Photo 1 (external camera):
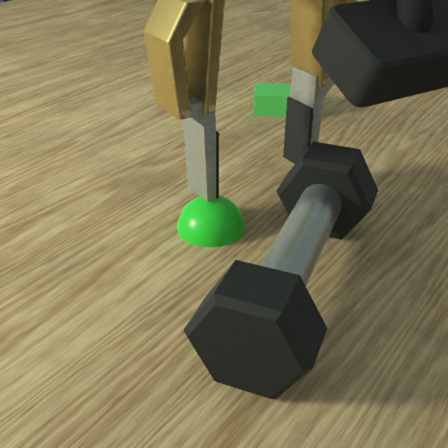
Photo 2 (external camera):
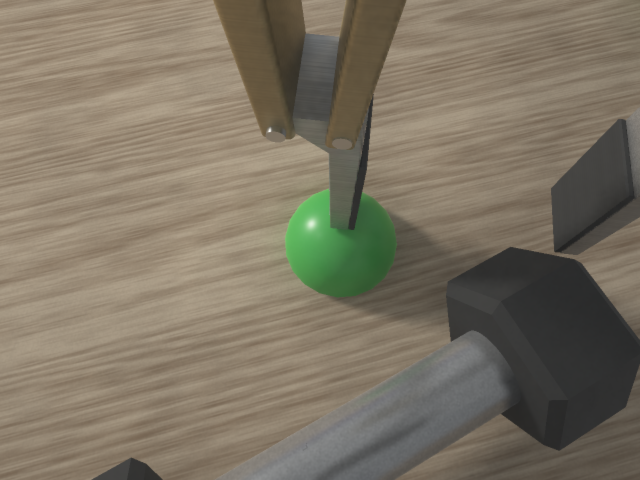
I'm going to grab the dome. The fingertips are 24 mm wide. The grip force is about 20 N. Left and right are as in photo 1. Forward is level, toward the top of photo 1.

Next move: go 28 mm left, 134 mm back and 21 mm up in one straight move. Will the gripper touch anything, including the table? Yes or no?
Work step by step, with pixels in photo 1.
Path of the gripper's tip: [253, 176] to [202, 281]
Height above the table: 21 mm to 42 mm
After 10 mm, a finger hits the dumbbell at [305, 158].
Answer: Yes
